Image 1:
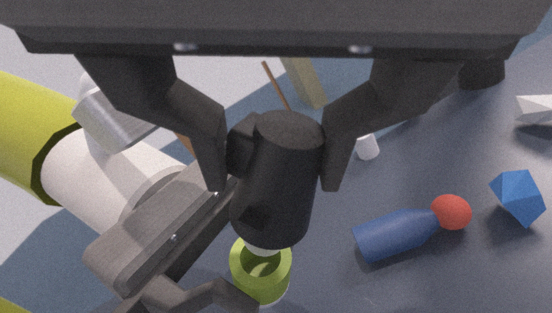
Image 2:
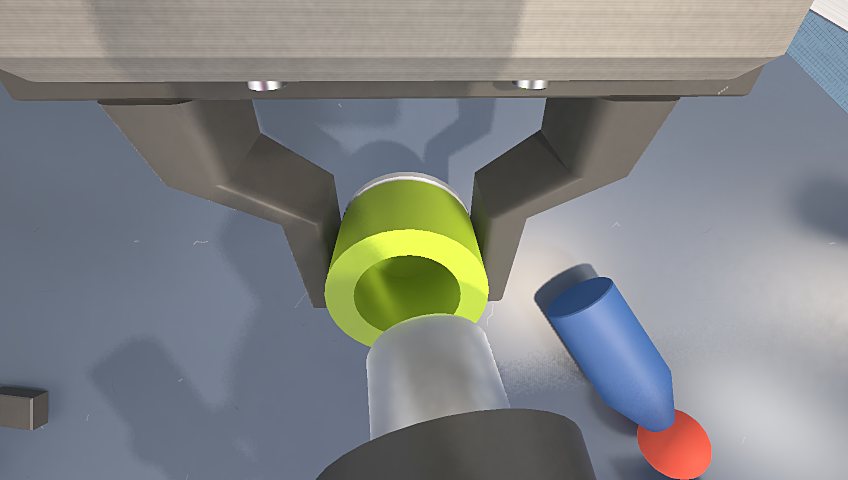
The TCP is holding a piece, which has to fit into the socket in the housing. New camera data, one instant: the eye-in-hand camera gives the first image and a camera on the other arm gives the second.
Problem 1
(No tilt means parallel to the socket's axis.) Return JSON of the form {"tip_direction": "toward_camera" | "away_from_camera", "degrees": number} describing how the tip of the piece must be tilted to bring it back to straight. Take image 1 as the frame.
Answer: {"tip_direction": "away_from_camera", "degrees": 2}
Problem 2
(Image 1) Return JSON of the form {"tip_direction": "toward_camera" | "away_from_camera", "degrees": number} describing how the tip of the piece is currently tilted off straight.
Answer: {"tip_direction": "toward_camera", "degrees": 2}
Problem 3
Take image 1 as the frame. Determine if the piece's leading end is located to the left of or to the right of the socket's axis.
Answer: Right
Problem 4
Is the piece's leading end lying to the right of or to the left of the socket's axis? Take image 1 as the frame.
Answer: Right
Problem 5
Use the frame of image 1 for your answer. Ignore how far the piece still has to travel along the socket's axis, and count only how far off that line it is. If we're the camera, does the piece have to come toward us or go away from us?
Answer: toward us
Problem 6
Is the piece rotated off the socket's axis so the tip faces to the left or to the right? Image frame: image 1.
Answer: Left
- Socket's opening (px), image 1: (260, 256)
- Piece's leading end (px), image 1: (263, 237)
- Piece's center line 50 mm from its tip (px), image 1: (282, 162)
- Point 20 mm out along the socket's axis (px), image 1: (259, 235)
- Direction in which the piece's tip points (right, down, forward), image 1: [-0.19, 0.78, 0.60]
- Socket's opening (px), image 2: (407, 298)
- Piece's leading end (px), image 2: (427, 350)
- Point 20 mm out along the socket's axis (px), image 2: (408, 384)
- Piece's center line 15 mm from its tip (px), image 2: (444, 439)
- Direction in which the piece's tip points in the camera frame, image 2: [-0.17, -0.64, 0.75]
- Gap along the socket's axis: 13.2 mm
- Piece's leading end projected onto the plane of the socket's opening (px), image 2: (424, 298)
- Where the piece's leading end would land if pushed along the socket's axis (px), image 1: (264, 251)
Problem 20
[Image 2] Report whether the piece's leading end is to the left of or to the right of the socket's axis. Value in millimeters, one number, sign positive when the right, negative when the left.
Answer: 3.3
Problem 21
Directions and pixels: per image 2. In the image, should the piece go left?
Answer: Yes
